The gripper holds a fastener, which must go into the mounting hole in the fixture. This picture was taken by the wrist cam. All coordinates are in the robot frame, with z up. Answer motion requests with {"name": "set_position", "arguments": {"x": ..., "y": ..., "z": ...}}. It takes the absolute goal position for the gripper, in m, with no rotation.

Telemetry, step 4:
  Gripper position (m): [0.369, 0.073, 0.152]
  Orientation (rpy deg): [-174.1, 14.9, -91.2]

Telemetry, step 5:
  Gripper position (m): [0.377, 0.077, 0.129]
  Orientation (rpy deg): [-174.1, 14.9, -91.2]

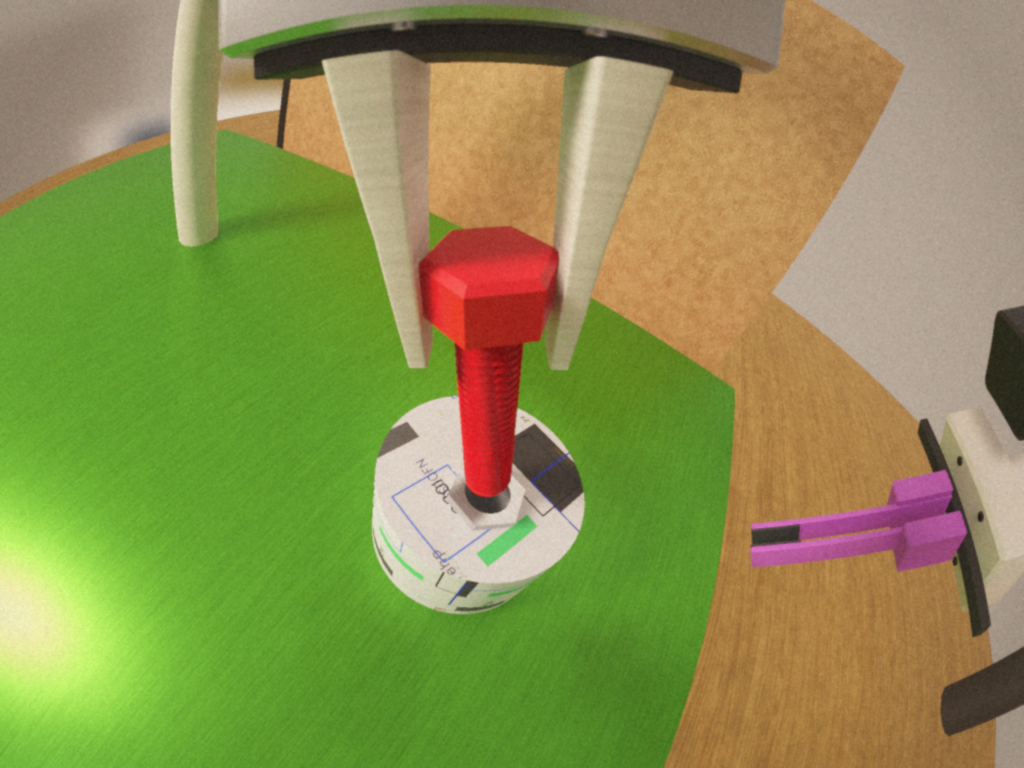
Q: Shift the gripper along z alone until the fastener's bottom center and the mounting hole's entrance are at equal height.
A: {"name": "set_position", "arguments": {"x": 0.377, "y": 0.077, "z": 0.122}}
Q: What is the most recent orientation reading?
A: [-174.1, 14.9, -91.2]
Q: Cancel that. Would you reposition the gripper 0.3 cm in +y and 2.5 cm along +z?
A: {"name": "set_position", "arguments": {"x": 0.377, "y": 0.080, "z": 0.154}}
